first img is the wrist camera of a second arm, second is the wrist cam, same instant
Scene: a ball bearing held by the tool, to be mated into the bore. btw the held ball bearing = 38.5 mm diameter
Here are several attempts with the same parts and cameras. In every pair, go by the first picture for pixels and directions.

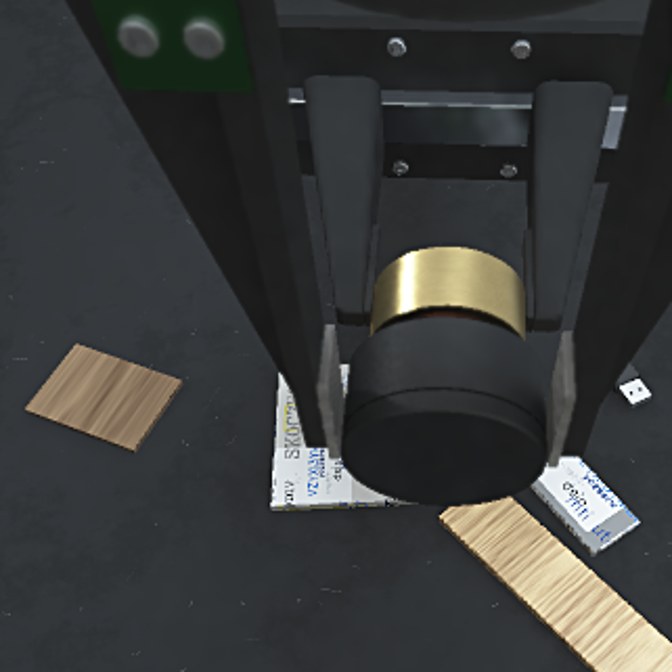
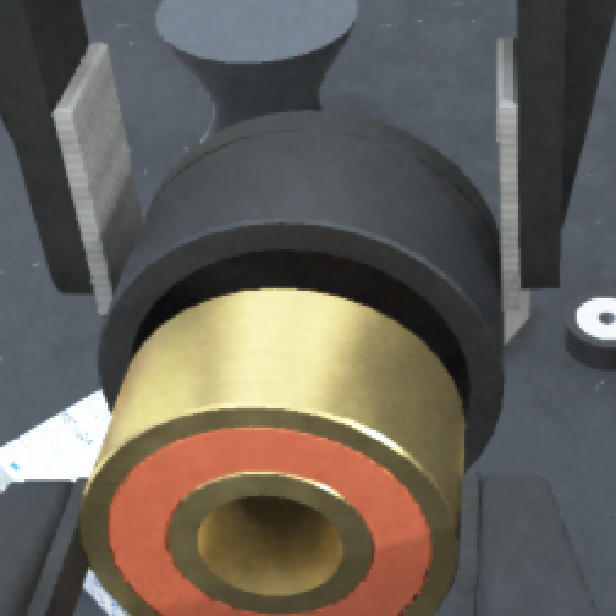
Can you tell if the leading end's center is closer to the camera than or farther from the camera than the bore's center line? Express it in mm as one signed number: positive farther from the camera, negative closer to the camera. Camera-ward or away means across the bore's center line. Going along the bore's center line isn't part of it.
0

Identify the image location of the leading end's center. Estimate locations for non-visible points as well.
(447, 354)

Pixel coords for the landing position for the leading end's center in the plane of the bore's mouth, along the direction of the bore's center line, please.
(446, 375)

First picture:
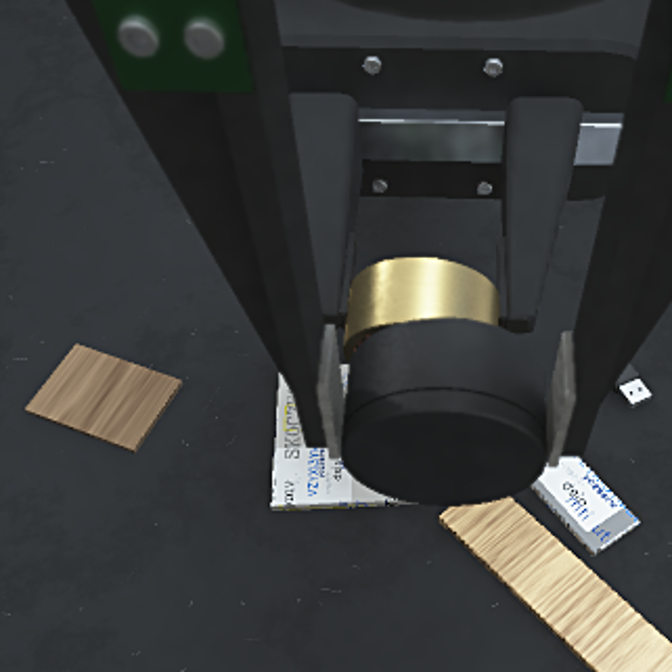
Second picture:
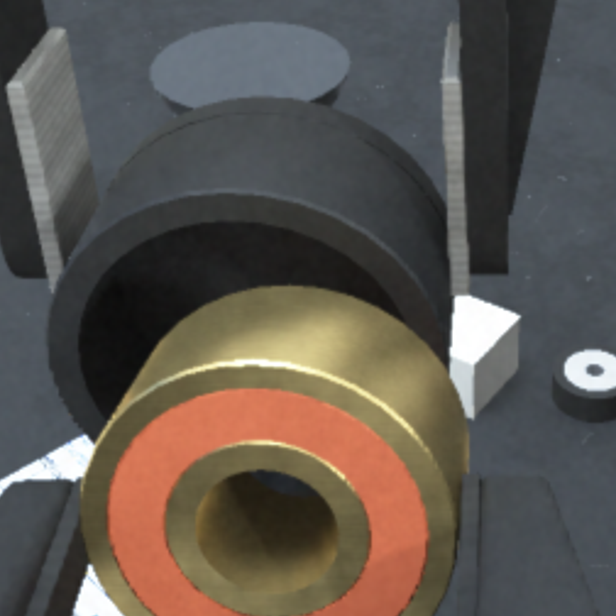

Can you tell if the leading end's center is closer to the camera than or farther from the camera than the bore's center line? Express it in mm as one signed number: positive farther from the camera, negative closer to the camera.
5

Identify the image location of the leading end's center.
(419, 358)

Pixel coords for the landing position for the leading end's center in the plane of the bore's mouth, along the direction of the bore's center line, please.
(418, 385)

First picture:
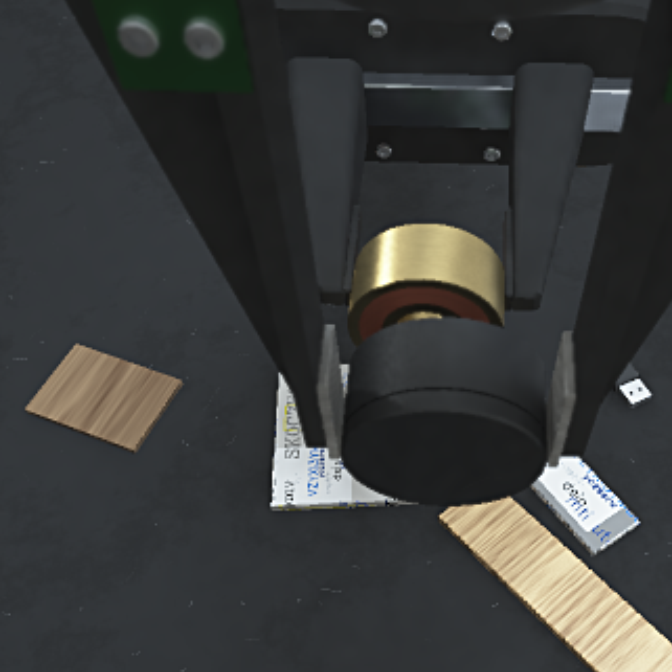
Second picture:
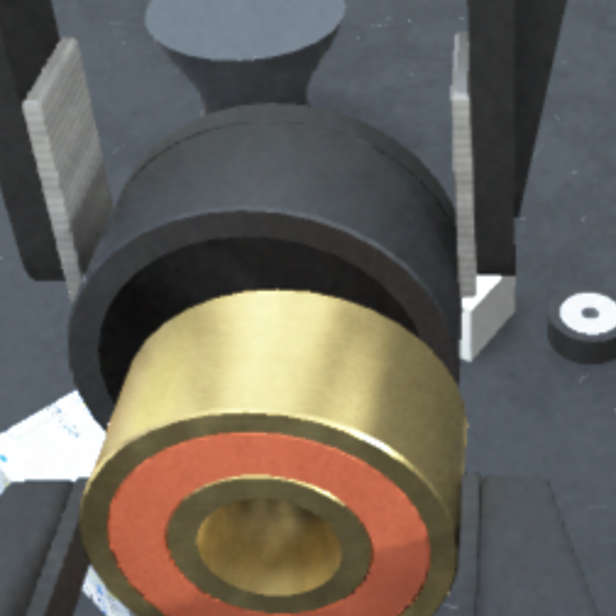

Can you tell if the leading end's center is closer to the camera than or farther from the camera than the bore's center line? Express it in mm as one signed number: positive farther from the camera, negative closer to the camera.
-2

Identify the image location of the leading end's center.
(425, 331)

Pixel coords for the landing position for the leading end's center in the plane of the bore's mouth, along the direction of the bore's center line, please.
(423, 370)

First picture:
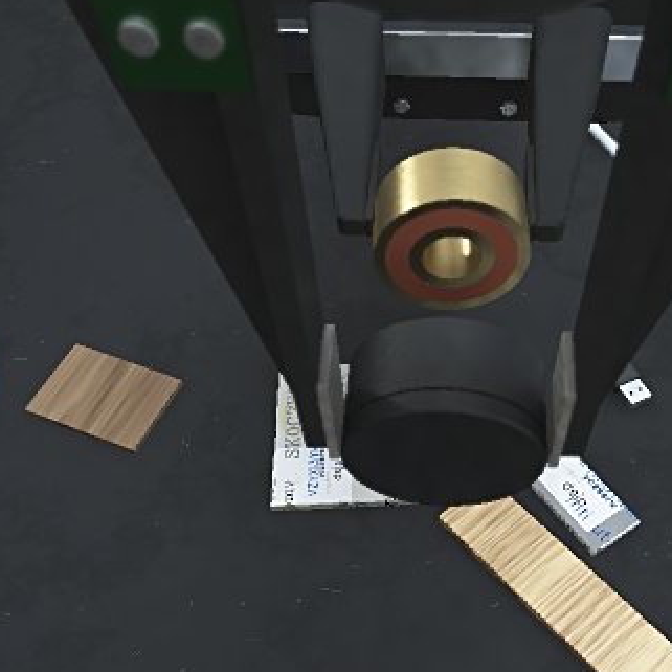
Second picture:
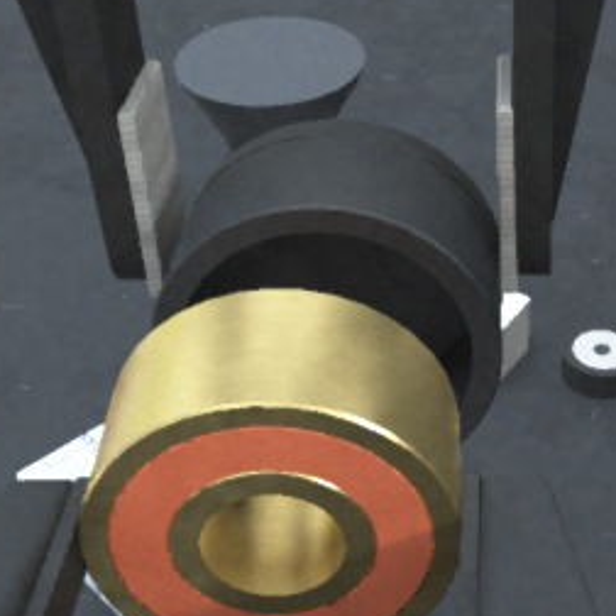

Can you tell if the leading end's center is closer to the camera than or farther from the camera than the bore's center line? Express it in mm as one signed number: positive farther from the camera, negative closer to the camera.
-11

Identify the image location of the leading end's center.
(451, 258)

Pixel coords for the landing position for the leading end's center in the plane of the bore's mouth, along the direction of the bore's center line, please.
(448, 348)

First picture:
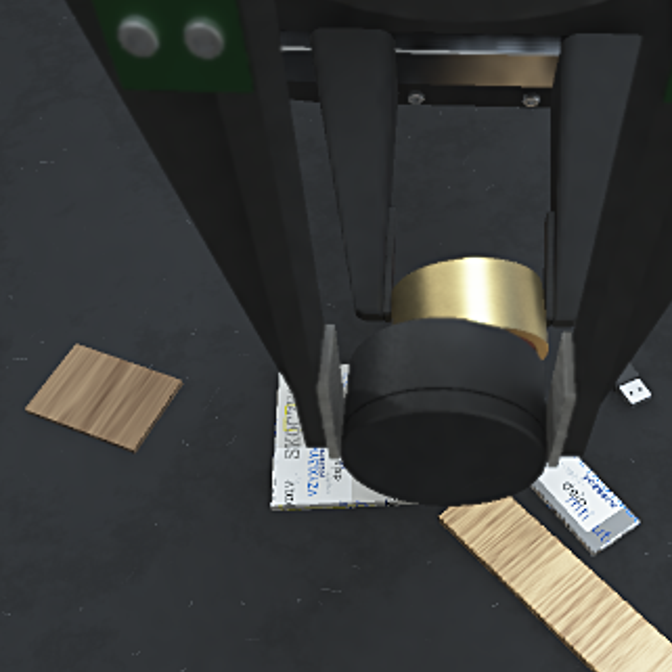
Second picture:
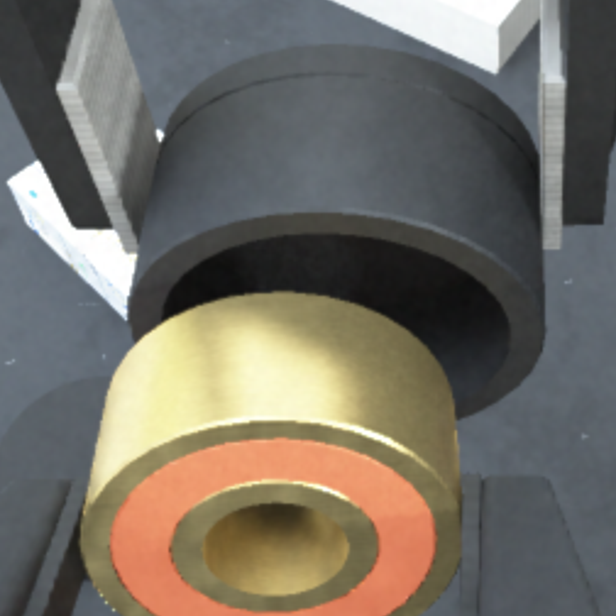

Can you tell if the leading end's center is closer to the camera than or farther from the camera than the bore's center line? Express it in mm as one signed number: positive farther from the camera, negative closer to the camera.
4

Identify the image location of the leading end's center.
(470, 356)

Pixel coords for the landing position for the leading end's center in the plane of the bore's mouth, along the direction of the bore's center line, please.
(470, 385)

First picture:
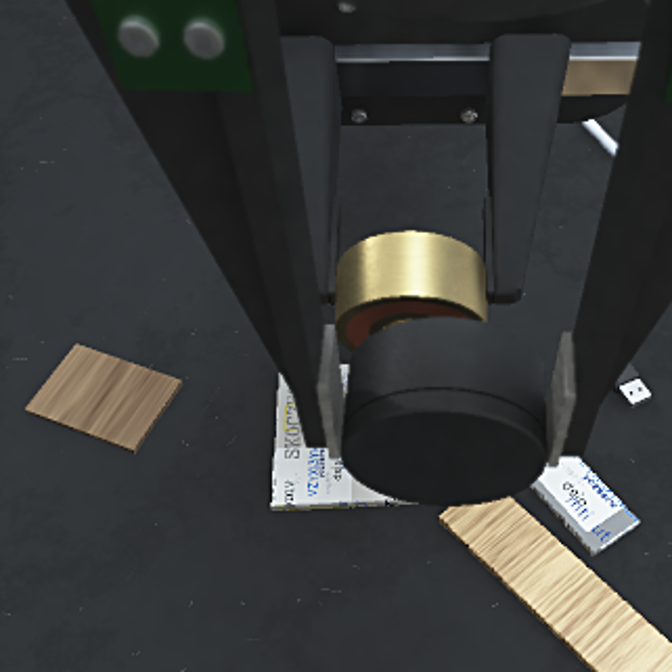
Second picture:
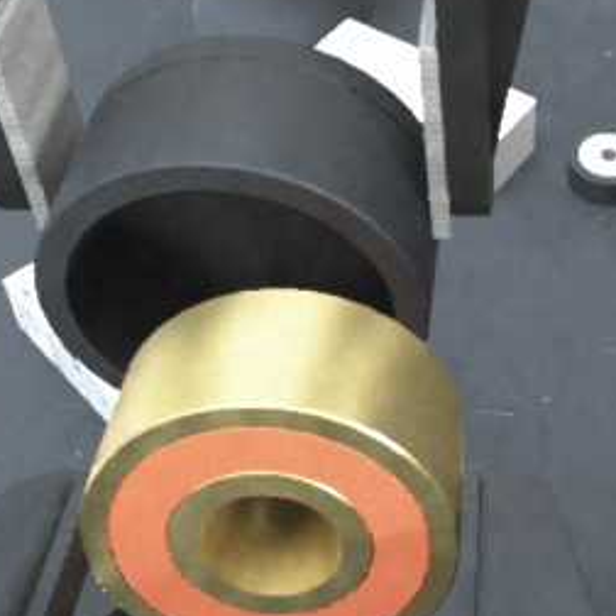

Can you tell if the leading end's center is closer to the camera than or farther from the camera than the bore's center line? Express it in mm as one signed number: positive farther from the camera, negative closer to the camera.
3

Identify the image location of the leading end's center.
(410, 333)

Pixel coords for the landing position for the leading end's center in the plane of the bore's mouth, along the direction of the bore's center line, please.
(407, 380)
